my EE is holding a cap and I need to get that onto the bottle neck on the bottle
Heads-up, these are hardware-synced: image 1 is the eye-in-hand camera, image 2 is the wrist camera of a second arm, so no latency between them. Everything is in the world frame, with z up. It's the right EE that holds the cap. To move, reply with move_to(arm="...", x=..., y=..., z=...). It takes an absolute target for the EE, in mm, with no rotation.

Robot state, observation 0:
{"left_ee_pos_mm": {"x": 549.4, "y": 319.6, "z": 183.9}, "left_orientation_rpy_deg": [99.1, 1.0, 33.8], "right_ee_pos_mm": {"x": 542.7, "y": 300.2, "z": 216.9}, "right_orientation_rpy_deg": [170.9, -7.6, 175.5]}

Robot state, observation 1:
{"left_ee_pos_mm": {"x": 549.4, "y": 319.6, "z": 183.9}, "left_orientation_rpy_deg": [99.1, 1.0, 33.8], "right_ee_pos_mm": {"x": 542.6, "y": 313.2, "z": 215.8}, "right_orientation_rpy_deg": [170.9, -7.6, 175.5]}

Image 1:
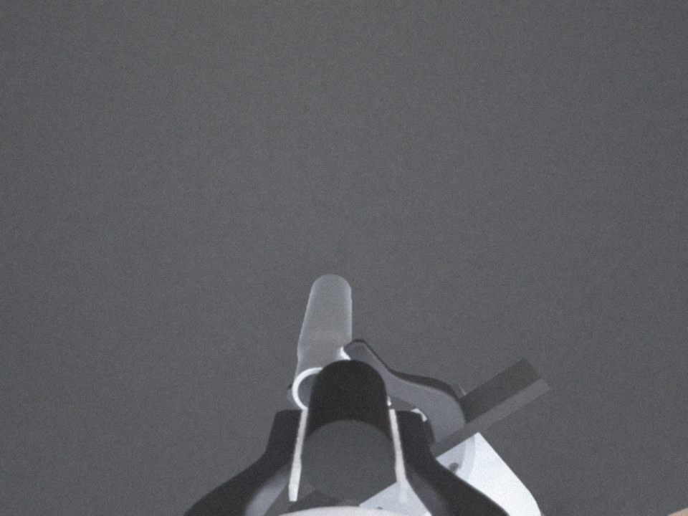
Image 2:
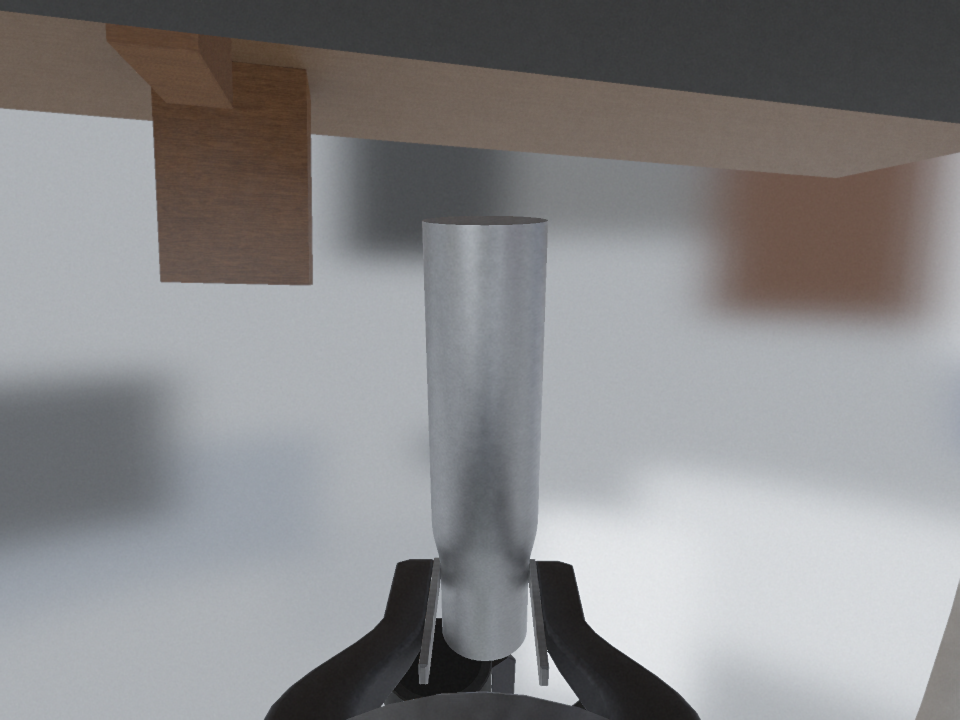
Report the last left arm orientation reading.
[99.1, 1.0, 33.8]
